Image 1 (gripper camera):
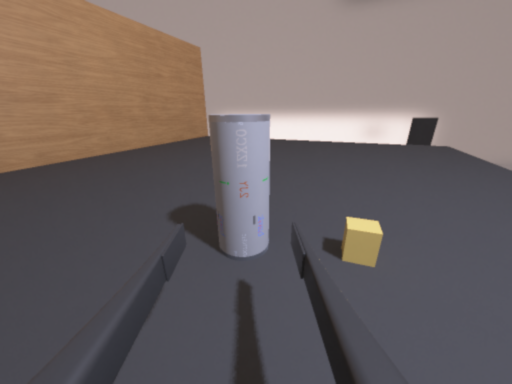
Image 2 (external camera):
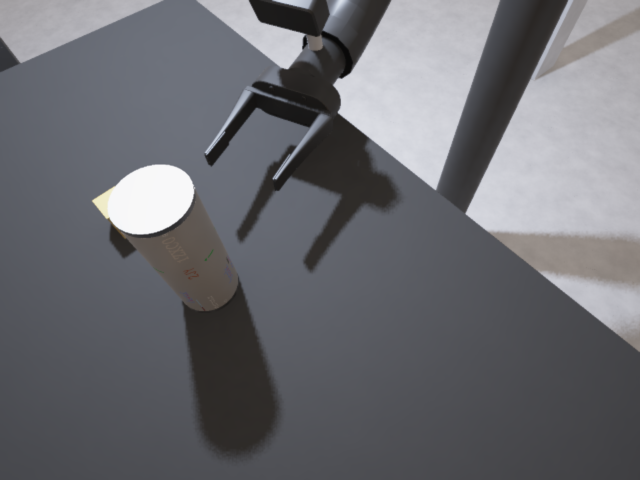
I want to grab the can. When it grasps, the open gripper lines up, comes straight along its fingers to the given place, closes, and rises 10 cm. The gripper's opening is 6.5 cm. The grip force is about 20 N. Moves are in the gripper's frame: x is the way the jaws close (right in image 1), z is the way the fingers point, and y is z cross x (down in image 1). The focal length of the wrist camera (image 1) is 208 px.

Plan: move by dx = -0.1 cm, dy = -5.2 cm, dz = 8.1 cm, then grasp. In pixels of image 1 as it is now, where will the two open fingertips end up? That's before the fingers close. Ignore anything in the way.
[203, 132] and [277, 131]

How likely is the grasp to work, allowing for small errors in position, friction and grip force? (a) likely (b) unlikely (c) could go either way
a
